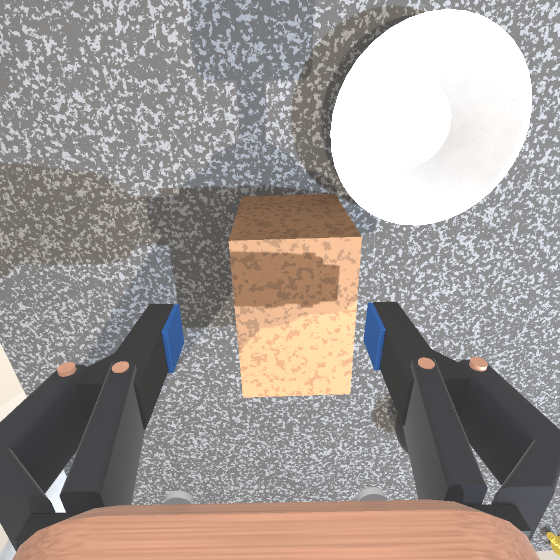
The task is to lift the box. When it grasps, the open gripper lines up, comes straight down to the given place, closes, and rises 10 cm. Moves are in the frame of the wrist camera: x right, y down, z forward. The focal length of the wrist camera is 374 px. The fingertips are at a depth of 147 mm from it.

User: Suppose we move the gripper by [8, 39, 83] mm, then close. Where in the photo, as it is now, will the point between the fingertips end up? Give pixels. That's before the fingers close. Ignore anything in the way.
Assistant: [290, 370]

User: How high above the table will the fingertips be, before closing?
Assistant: 53 mm

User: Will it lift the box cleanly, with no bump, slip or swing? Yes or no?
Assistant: Yes
